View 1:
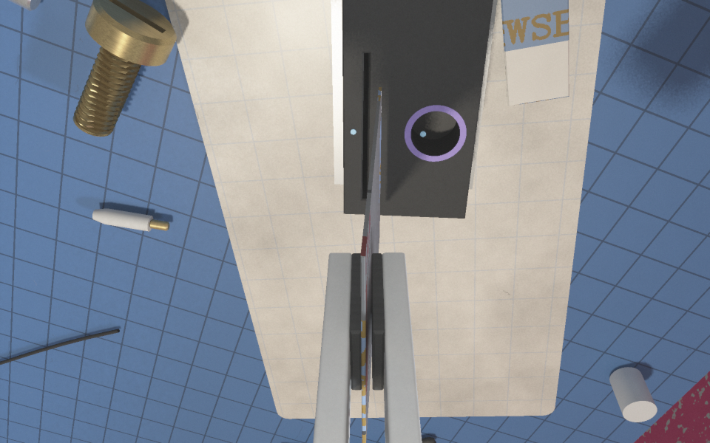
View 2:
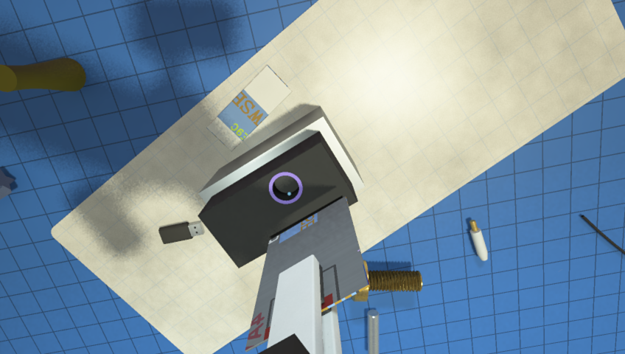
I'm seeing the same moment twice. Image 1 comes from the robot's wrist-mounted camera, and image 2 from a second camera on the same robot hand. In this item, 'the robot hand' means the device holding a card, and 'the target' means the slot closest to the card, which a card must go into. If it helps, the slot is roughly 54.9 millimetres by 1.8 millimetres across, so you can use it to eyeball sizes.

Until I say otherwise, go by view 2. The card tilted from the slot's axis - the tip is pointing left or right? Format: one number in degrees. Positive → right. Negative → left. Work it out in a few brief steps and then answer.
Tip at [306, 219]
30 mm back along its center line: [306, 244]
If it were straight, that would be at [306, 244]
The difference has a component of 0.1 px right
At about 1.94 px/mm, that's 0.1 / 1.94 = 0.1 mm
Its tail end leans asin(0.1 / 30) = 0° that way
So: 0

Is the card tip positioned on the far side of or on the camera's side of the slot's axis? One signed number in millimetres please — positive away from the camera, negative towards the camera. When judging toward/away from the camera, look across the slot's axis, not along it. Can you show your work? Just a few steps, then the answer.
View 2: tip at [306, 219], slot at [306, 218]
View 1: tip at [379, 166], slot at [365, 131]
Let g be the gap along the axis, d the offset away from view 2's camera, and s the offset to the right in view 2
s ≈ 0.6 mm
In view 2 it looks 0.8 mm out along the axis: 0.42 g + 0.91 d = 0.8
In view 1 it looks 10.5 mm out along the axis: 0.42 g - 0.42 d + 0.81 s = 10.5
Solving: g = 16.9 mm, d = -6.9 mm
So: -6.9
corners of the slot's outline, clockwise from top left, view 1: [363, 55], [369, 55], [366, 198], [362, 197]
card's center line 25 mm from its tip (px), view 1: [376, 206]
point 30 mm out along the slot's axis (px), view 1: [360, 173]
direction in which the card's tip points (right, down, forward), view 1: [0.07, -0.55, 0.83]
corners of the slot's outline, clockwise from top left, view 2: [270, 236], [341, 196], [342, 198], [272, 238]
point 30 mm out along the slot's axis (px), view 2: [305, 240]
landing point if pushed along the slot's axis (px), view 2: [307, 208]
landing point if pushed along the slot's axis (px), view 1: [380, 143]
